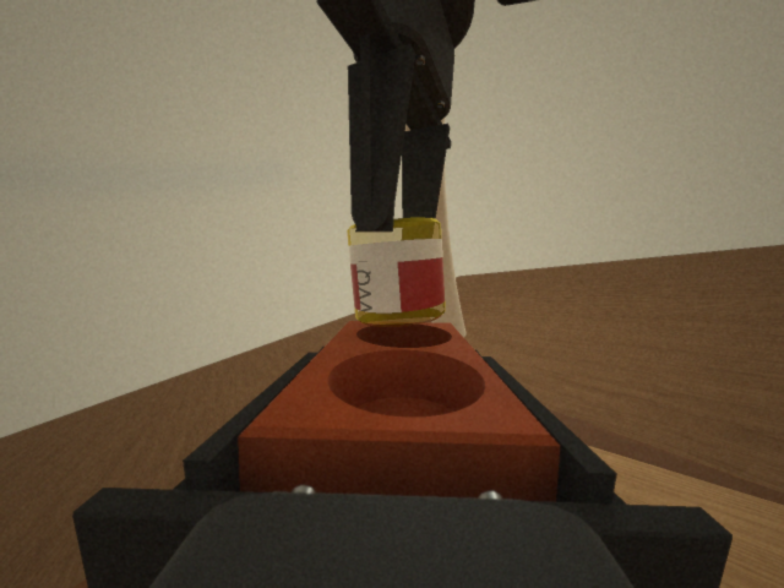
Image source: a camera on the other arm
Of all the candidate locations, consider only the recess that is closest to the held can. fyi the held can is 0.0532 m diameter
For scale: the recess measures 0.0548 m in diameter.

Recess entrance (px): (403, 333)
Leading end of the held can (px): (400, 315)
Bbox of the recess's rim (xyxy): [356, 323, 451, 347]
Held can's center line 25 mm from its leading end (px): (397, 273)
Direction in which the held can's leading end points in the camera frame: [0.08, 0.99, 0.14]
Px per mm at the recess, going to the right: 1.7
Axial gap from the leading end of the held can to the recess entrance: 9.7 mm
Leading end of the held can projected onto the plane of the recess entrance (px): (400, 331)
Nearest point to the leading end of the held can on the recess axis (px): (404, 316)
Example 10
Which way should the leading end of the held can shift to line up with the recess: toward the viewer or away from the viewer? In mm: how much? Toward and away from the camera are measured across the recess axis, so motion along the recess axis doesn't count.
Hard to tell from this view: probably between 13.0 mm toward and 1.0 mm toward. A closer look or another angle would help.
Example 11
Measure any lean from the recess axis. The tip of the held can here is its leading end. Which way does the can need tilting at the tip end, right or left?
Left
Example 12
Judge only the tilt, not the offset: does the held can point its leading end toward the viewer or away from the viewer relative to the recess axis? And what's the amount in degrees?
3° away
